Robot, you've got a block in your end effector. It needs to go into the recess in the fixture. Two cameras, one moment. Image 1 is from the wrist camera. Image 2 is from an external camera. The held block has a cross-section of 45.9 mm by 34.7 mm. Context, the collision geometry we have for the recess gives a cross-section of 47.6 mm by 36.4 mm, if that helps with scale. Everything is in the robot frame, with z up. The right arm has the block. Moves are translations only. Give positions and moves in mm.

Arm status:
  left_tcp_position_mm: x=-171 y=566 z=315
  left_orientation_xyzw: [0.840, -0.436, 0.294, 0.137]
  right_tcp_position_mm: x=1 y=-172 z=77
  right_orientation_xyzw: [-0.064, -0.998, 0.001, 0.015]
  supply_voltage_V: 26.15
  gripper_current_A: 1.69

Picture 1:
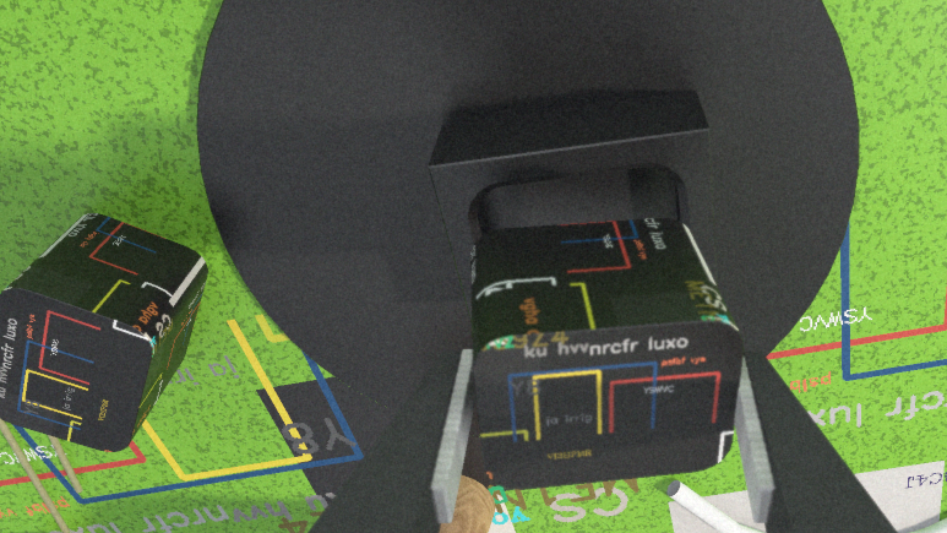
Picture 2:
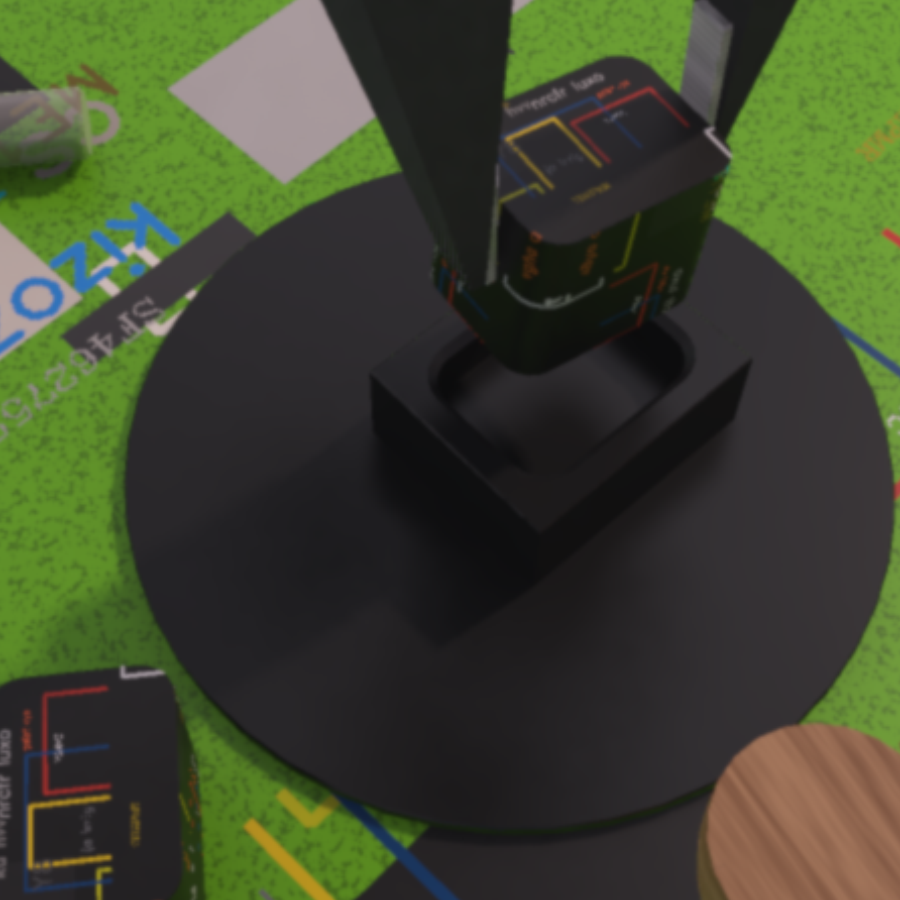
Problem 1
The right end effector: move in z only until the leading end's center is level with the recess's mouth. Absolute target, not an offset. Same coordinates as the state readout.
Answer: x=1 y=-172 z=51
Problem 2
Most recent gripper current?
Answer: 1.69 A
